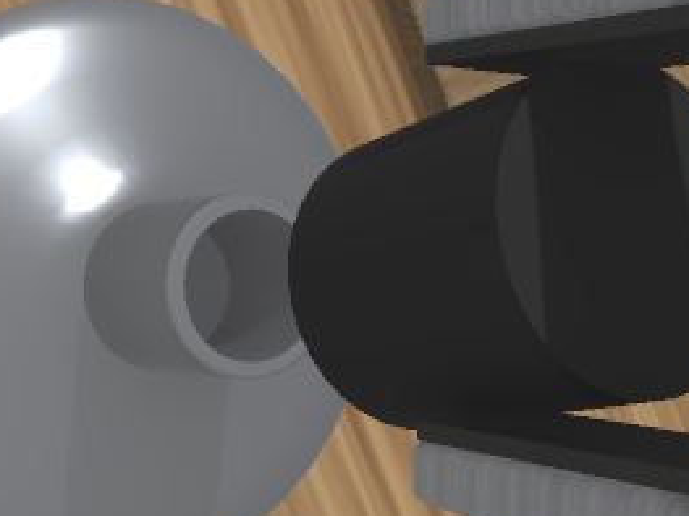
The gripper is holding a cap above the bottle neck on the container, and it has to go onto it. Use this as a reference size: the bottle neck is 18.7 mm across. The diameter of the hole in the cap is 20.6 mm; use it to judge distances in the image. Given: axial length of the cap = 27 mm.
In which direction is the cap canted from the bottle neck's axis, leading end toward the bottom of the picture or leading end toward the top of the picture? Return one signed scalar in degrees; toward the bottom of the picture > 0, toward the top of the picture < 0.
8

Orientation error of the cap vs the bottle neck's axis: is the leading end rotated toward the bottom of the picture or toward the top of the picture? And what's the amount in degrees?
8° down

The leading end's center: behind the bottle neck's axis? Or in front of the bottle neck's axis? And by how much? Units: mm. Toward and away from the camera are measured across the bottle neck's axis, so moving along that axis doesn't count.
0.1 mm in front

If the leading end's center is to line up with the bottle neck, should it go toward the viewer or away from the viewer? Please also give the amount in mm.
0.1 mm away

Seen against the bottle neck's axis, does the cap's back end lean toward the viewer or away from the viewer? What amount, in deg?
1° toward
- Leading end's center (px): (413, 282)
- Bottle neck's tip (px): (253, 285)
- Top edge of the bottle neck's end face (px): (252, 191)
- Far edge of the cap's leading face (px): (526, 281)
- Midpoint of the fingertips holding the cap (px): (488, 244)
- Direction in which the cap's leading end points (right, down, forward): [-0.58, 0.16, 0.80]
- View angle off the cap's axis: 36°
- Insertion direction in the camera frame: [-0.60, 0.02, 0.80]
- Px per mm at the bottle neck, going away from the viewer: 8.8
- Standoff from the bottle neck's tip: 27.1 mm
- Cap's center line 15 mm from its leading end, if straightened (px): (528, 281)
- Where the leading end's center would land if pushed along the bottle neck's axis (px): (251, 284)
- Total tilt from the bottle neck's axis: 8°
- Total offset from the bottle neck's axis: 0.2 mm
